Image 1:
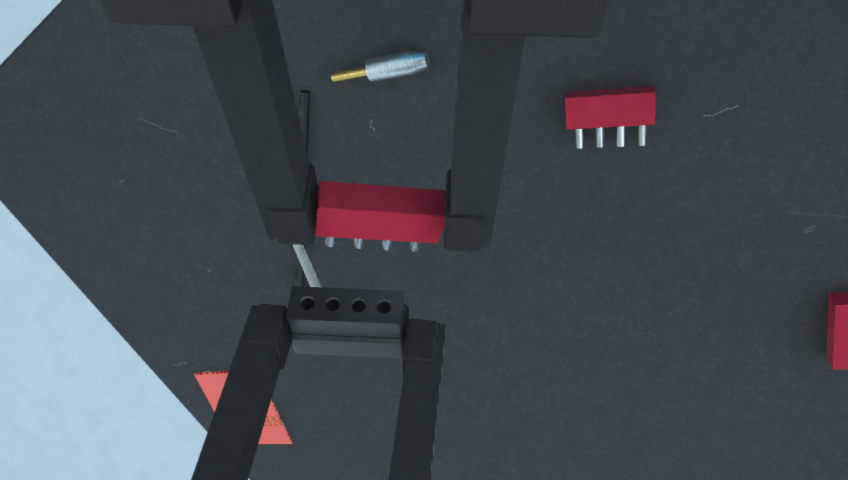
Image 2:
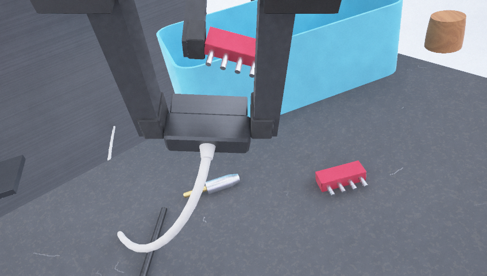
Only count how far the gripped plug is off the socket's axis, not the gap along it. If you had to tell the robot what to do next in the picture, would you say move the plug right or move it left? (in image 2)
I'd say move it left.

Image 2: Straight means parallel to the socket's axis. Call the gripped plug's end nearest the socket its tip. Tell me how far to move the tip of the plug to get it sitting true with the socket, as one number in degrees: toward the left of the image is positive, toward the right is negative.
-10.5°

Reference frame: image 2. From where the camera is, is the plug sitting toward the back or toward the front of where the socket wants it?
back
